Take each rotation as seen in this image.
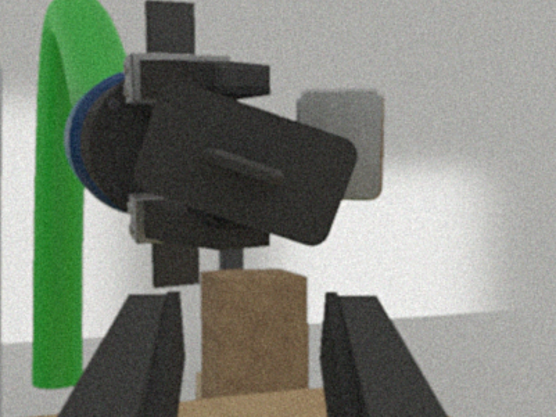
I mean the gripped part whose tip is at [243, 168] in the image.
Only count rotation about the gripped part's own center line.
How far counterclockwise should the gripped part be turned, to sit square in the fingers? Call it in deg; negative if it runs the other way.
19
